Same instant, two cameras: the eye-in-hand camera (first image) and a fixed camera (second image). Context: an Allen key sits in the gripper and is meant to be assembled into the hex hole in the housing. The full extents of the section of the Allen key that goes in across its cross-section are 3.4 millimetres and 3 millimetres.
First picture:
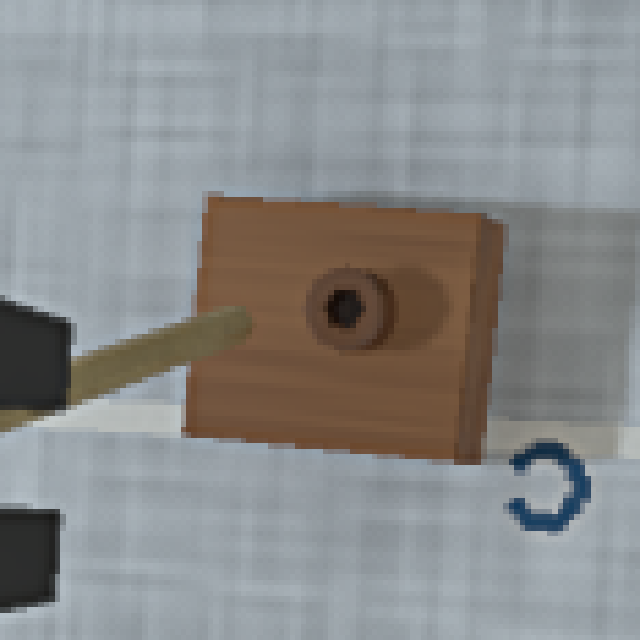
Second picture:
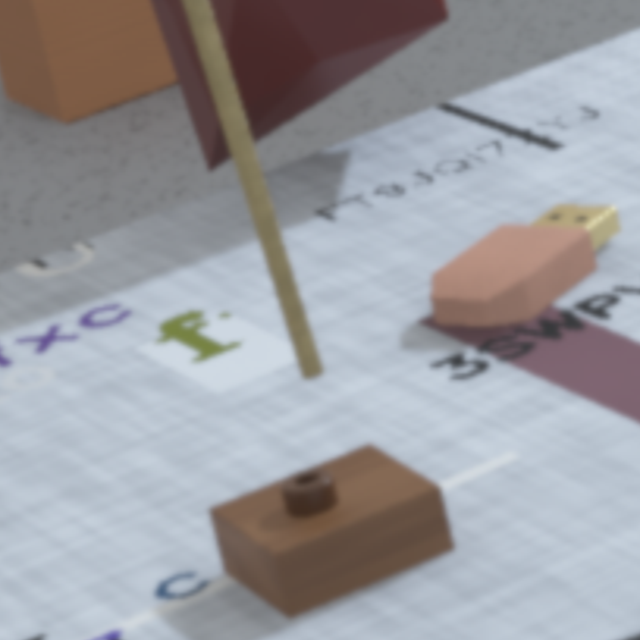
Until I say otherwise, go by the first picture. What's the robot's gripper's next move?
Swing the Allen key's rear end 10° up in the image, pivoting on its tip. Turn it 3° clockwise, as seen from its rear end. Move the Allen key 3.5 mm up in the image and 5.2 mm towards the camera. Then slide it straight in.
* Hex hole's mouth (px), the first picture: [343, 308]
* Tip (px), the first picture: [236, 324]
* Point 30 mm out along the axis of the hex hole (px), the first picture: [241, 281]
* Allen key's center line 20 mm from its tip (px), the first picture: [156, 352]
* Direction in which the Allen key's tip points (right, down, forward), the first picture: [0.36, -0.14, 0.92]
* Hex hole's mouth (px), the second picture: [305, 478]
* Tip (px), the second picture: [313, 376]
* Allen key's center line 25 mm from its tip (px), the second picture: [260, 205]
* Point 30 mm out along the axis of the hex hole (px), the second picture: [257, 279]
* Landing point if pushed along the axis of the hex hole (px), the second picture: [333, 458]
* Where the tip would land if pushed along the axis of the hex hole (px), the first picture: [279, 333]
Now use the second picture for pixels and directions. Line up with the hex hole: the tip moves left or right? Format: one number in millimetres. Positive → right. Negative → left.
-4.4
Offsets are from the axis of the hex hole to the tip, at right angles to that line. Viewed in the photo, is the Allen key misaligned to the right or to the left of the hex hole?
Right
